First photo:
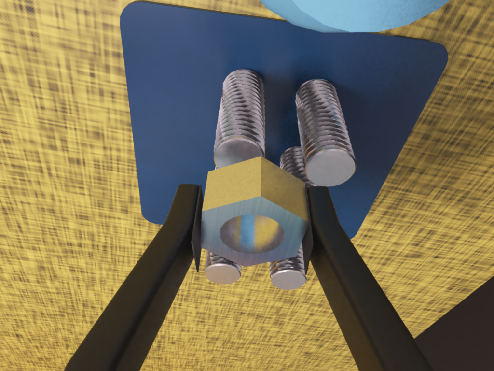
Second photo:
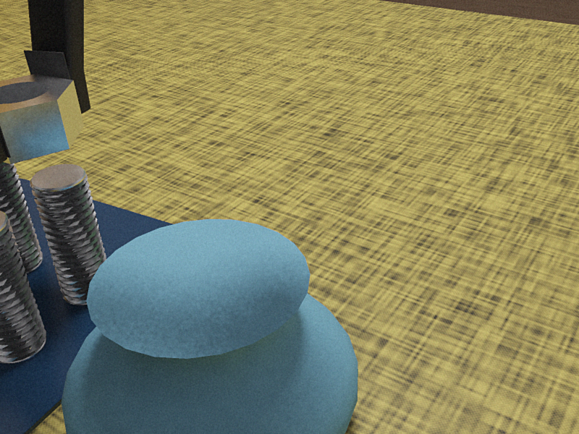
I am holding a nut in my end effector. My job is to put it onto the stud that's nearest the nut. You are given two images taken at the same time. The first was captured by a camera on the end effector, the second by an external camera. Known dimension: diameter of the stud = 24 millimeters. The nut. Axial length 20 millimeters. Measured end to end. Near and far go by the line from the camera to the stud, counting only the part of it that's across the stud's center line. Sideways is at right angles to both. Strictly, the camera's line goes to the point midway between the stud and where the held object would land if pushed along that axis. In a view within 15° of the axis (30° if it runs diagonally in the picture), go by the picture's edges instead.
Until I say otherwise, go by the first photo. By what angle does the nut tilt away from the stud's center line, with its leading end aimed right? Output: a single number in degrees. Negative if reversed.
+1

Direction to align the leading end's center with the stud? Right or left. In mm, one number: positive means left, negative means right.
+7

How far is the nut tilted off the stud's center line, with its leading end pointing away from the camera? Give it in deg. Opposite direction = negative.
-1

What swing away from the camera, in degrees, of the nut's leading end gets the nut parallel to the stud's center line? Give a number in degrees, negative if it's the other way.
+1

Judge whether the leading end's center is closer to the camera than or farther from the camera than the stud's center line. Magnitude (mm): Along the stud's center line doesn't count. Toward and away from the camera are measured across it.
farther, 3 mm

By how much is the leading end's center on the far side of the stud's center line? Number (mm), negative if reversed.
+3
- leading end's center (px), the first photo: (253,195)
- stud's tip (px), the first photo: (239,159)
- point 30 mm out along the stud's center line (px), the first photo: (236,209)
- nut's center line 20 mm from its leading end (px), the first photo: (252,234)
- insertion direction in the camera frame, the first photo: [0.02, -0.70, 0.72]
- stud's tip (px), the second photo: (57,175)
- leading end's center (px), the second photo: (30,140)
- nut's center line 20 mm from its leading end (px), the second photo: (16,93)
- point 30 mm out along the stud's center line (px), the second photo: (40,110)
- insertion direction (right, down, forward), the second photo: [0.03, 0.84, 0.54]
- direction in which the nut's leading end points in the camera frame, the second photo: [0.05, 0.85, 0.52]
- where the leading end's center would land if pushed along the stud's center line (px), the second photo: (42,181)
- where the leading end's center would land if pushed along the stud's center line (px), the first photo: (253,164)
